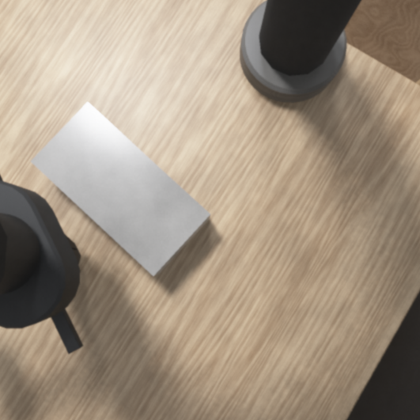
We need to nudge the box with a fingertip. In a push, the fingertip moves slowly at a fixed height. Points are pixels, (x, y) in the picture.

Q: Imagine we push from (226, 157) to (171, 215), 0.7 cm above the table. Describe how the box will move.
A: It slides, and turns clockwise by about 20° (seen from above).
